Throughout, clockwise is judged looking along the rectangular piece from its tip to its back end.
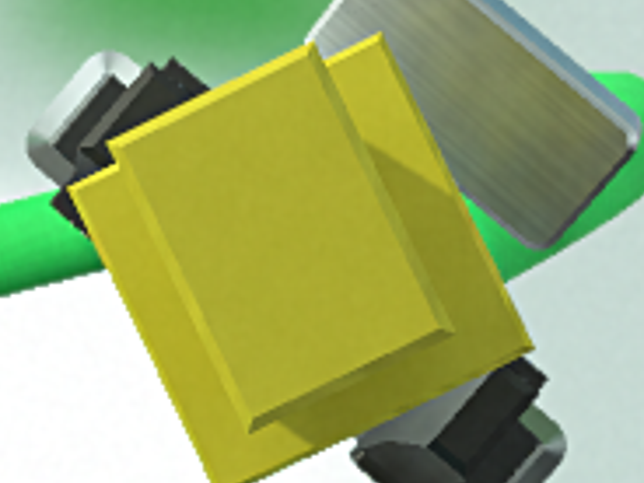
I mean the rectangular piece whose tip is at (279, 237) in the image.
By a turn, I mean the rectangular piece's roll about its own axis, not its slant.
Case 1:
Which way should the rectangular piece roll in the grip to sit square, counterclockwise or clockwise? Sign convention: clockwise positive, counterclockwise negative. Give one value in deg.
-24
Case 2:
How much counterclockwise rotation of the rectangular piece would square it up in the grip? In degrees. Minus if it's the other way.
24
